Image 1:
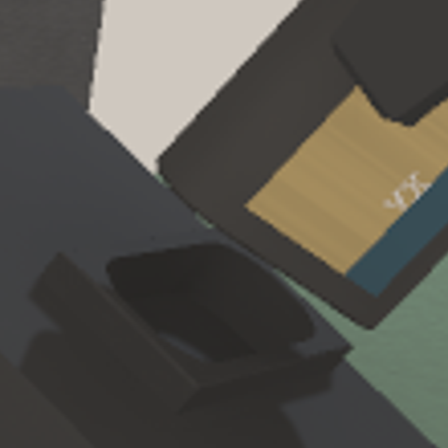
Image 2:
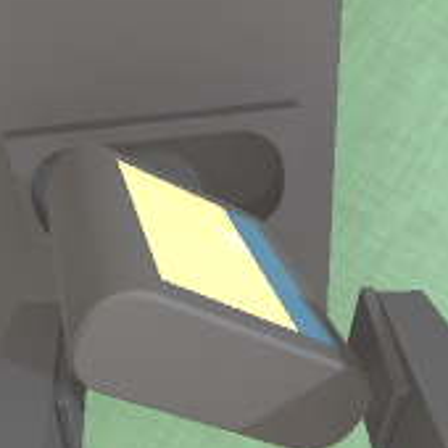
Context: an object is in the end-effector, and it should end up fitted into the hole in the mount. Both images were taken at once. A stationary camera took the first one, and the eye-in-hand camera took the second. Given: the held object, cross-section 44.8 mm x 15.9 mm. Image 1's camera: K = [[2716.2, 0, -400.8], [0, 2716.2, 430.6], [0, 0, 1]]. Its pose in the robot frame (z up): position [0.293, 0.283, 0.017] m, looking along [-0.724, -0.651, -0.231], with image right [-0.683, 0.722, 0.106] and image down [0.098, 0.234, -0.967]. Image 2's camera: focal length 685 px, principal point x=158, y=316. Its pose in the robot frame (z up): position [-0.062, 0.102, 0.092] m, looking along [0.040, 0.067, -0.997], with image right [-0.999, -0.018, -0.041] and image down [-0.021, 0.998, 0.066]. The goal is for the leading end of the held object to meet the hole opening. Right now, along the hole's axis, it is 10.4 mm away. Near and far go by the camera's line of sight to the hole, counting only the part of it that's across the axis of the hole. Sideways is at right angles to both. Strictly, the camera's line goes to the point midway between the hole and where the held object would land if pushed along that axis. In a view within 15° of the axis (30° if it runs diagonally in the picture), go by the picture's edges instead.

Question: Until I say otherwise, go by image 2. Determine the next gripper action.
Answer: Tilt the object's tail end 9.9° to the left, pivoting on its leading end. Roll it 35.5° anticlockwise, as seen from its tail end. Then push it straight in.
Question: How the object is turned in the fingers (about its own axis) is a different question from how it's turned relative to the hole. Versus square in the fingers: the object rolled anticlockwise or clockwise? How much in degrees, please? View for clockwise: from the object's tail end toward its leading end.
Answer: clockwise, 31.0°
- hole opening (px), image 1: x=214, y=299
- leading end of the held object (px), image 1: x=263, y=249
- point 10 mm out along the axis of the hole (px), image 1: x=257, y=249
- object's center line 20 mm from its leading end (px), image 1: x=362, y=144
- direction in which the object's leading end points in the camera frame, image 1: [-0.61, 0.71, 0.35]
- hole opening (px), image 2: x=157, y=191
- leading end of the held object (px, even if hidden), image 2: x=162, y=217
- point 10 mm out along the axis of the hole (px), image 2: x=158, y=214
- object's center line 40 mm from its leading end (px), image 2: x=216, y=343
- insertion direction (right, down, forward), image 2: [-0.02, -0.58, 0.81]
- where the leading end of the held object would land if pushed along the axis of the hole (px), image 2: x=160, y=193
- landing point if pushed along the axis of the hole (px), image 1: x=218, y=301
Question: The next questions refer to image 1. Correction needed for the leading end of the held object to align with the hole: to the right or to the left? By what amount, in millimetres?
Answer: left, 1 mm
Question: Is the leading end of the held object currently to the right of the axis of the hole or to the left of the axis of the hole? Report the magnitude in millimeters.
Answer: right, 1 mm
